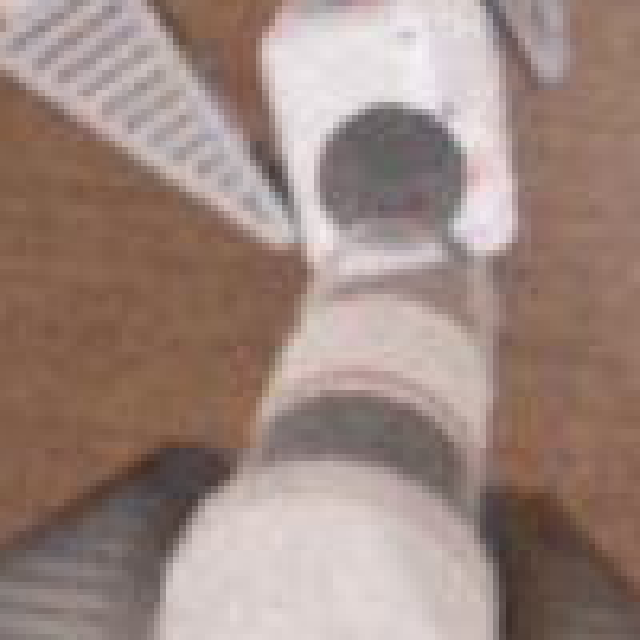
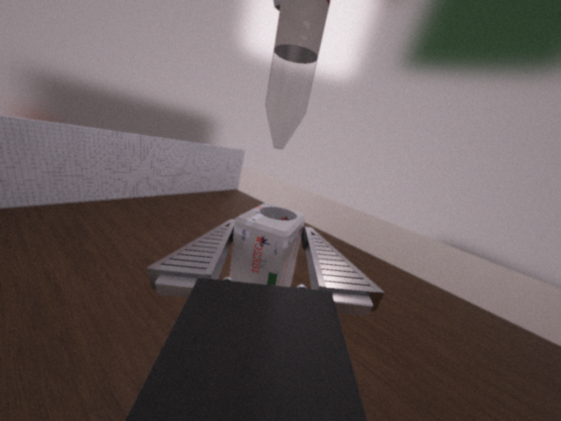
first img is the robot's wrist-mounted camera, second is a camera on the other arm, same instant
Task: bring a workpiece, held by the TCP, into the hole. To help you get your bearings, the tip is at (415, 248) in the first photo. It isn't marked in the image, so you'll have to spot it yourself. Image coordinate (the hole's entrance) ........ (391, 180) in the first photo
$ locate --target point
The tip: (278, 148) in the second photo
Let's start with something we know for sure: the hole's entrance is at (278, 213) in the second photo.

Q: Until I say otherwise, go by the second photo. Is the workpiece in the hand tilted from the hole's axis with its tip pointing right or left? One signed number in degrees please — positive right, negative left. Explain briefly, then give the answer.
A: Tip at (278, 148)
50 mm back along its center line: (295, 58)
If it were straight, that would be at (291, 59)
The difference has a component of 3.3 px right
At about 1.72 px/mm, that's 3.3 / 1.72 = 1.9 mm
Its tail end leans asin(1.9 / 50) = 2° that way, so its tip points left
Final answer: -2
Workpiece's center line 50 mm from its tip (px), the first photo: (382, 388)
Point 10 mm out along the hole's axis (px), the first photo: (388, 198)
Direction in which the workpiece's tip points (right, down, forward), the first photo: [0.14, -0.48, 0.87]
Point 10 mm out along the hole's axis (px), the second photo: (280, 200)
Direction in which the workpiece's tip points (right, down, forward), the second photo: [-0.18, 0.91, 0.37]
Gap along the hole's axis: 45.4 mm
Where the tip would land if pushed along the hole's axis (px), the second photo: (268, 211)
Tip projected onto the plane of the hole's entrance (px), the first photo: (423, 159)
